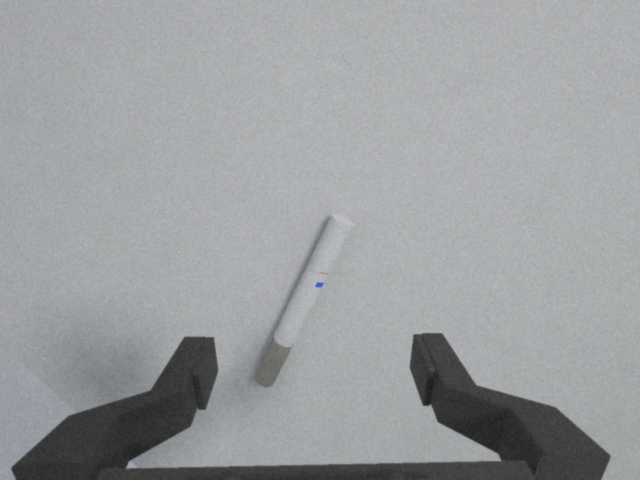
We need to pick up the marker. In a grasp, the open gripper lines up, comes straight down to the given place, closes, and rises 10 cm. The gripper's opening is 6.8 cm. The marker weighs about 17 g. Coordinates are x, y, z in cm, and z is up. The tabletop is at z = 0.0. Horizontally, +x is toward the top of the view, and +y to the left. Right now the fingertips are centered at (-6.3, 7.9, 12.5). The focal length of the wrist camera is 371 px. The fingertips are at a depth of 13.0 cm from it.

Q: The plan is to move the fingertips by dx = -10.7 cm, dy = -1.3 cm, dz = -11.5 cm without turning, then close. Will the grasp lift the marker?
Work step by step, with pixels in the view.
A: Open fingertips: (286, 366) and (377, 365)
Their height above the table: 1.0 cm
Way in: a finger hits the marker at (273, 365).
Answer: No

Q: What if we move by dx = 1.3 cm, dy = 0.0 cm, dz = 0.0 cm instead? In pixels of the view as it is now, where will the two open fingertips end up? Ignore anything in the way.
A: (212, 322) and (414, 319)

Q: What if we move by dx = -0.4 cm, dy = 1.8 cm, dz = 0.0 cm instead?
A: (165, 363) and (358, 361)

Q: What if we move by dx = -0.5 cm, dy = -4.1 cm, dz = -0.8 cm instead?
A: (332, 348) and (512, 346)

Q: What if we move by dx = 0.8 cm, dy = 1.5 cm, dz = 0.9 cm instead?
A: (159, 352) and (374, 349)

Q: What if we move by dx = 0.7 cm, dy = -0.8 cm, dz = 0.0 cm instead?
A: (239, 336) and (436, 333)

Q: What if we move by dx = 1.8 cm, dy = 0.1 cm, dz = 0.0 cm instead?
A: (207, 308) and (413, 306)

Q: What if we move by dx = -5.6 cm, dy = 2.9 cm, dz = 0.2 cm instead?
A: (157, 470) and (327, 467)

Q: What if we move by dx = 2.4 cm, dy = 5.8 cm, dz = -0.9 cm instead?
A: (46, 280) and (245, 278)
